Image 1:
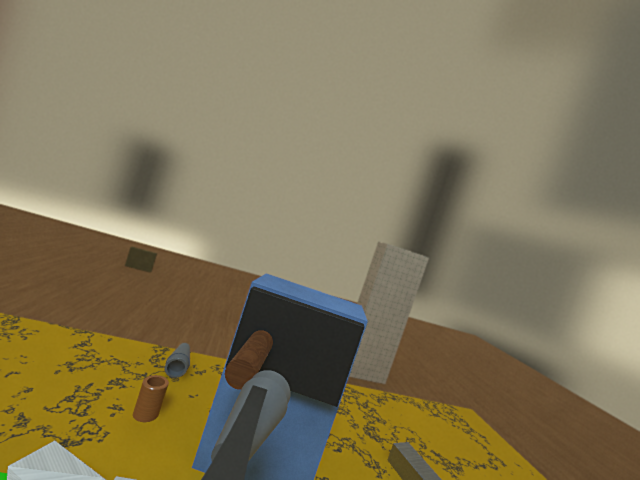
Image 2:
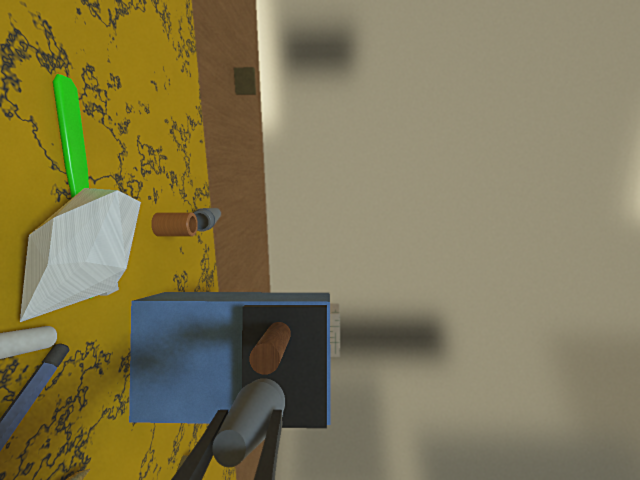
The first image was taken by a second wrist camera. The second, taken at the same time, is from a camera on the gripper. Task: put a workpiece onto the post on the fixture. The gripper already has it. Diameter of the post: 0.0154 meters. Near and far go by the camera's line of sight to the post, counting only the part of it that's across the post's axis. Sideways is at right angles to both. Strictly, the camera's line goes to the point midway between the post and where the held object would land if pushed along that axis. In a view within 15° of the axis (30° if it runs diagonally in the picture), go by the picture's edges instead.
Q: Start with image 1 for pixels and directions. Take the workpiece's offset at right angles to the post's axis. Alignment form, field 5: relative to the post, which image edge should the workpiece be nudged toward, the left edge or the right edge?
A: Left edge
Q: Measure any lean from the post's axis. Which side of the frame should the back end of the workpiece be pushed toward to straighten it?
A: Right
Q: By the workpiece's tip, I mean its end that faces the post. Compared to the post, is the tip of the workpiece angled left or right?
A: Right.
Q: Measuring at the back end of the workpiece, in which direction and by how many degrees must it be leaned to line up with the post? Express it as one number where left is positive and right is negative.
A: -5.9°
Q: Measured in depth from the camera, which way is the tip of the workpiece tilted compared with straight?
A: Toward the camera
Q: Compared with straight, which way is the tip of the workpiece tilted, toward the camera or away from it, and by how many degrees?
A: Toward the camera, 5.3°
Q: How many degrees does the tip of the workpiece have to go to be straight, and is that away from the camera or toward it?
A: 5.3°, away from the camera
